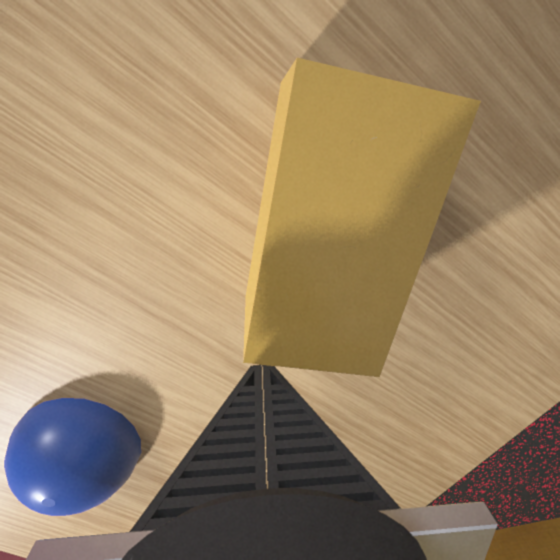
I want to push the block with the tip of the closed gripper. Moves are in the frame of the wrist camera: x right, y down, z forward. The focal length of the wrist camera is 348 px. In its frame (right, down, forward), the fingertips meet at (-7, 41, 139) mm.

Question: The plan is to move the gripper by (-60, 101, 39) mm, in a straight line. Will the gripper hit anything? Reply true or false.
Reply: false
